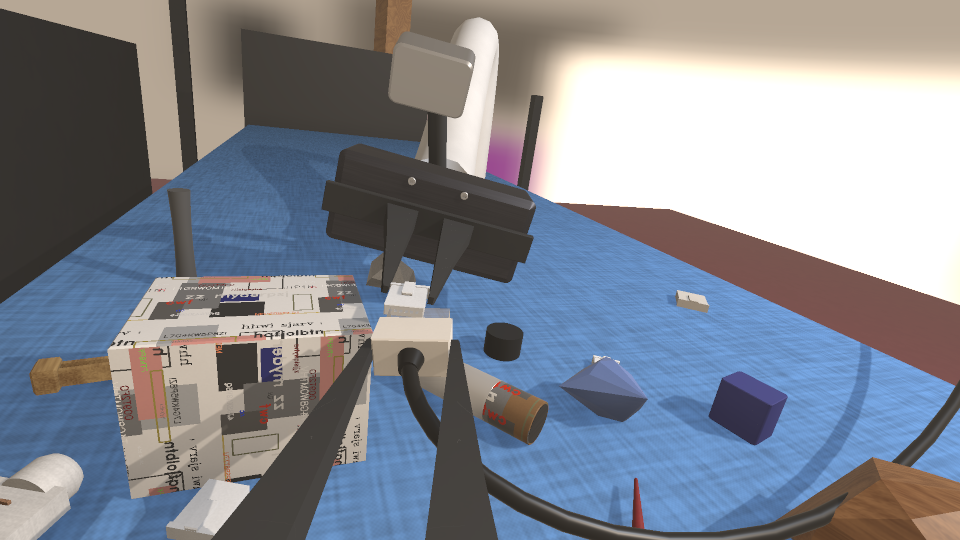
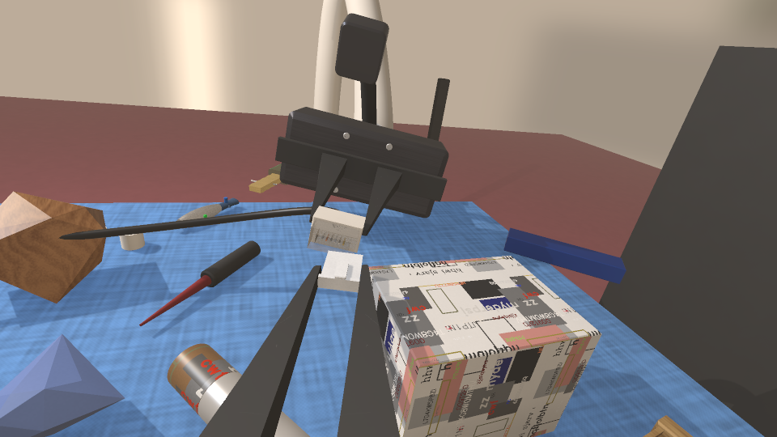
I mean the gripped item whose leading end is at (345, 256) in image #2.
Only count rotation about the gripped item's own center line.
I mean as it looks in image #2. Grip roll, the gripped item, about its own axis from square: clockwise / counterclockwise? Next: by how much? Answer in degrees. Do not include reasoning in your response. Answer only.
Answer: 9.1 degrees clockwise

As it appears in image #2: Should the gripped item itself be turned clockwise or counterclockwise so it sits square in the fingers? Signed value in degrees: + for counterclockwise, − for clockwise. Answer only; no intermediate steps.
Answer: 9.1

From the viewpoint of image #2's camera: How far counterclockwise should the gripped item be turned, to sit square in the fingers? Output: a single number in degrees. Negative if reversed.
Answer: 9.1

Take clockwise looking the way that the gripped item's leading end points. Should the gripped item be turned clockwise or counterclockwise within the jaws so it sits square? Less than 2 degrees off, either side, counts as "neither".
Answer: Counterclockwise
